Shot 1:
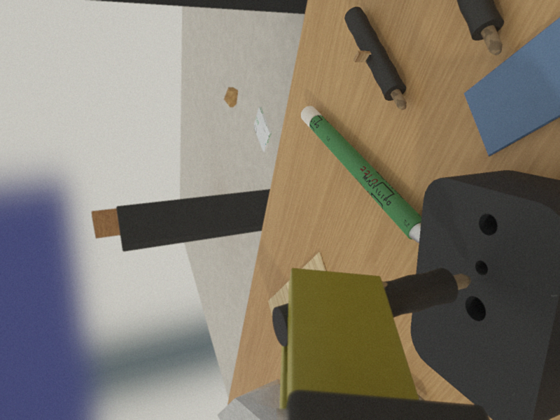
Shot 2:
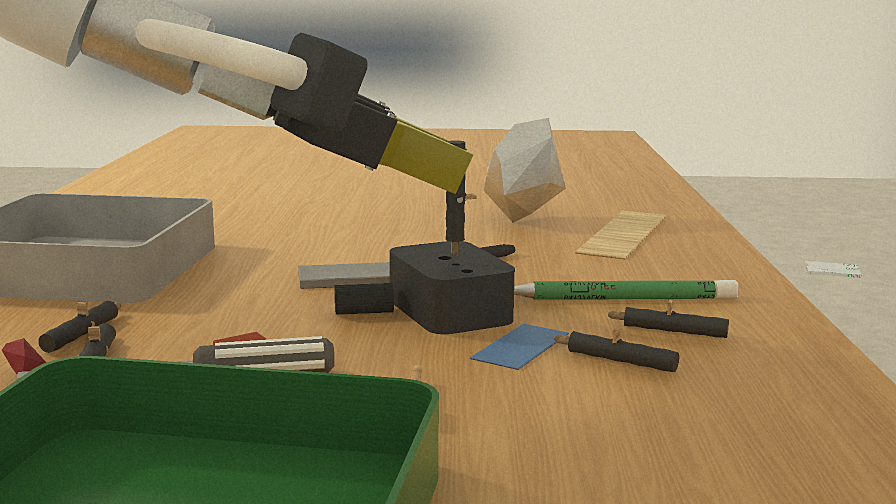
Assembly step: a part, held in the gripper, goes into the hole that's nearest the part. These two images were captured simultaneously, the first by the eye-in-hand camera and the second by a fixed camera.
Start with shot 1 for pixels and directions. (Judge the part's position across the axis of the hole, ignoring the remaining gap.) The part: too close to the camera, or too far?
Too far
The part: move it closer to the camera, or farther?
Closer
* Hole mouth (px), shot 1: [481, 267]
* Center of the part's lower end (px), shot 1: [468, 279]
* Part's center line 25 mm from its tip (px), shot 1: [402, 295]
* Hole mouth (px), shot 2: [455, 264]
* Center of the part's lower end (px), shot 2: [454, 256]
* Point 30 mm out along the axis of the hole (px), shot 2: [456, 210]
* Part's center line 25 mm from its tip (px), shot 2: [455, 211]
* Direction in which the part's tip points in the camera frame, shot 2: [-0.01, 0.96, 0.27]
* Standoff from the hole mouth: 3.6 mm
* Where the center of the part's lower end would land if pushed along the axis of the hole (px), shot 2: [454, 262]
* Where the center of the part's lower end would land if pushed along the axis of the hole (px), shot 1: [476, 277]
